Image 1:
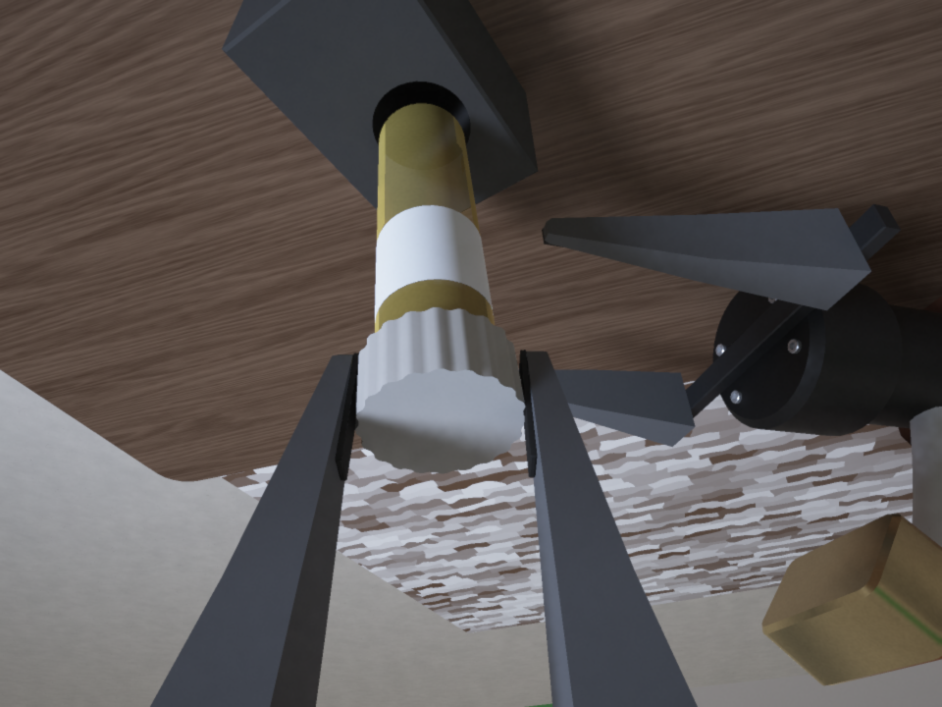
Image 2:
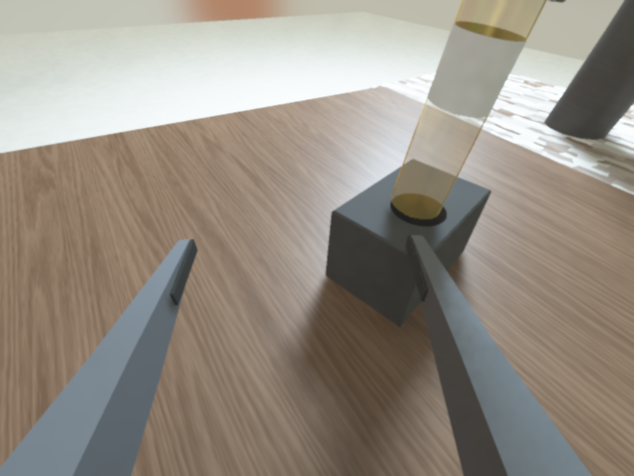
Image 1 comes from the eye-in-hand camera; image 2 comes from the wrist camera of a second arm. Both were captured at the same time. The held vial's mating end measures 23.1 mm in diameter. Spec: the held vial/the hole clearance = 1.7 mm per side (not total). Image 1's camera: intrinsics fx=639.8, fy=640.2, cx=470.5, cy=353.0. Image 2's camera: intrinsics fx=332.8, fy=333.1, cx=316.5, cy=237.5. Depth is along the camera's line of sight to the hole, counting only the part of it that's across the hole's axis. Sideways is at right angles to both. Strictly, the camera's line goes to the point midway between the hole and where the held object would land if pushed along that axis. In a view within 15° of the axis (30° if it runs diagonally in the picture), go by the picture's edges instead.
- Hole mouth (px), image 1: (421, 128)
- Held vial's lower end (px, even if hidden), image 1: (422, 143)
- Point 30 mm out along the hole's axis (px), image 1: (419, 198)
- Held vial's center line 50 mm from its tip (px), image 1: (430, 258)
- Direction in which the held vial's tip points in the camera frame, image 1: [-0.09, -0.72, 0.68]
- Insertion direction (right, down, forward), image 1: [-0.03, -0.78, 0.63]
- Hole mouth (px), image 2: (418, 208)
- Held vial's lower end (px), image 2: (414, 204)
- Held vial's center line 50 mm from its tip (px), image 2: (461, 95)
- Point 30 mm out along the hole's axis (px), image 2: (436, 150)
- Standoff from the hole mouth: 2.8 mm
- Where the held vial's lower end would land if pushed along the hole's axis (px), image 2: (413, 209)
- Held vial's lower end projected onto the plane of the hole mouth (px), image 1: (422, 137)

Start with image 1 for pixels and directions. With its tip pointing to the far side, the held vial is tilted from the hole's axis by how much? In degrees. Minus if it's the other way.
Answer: 5

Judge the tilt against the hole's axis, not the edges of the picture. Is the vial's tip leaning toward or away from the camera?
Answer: It's leaning away from the camera.

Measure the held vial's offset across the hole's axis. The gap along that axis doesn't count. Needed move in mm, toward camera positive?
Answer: 2.7 mm

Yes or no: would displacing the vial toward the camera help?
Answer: Yes

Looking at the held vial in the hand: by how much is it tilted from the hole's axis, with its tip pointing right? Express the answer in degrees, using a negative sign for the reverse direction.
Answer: -3

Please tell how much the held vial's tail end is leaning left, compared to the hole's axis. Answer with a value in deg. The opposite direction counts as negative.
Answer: -3
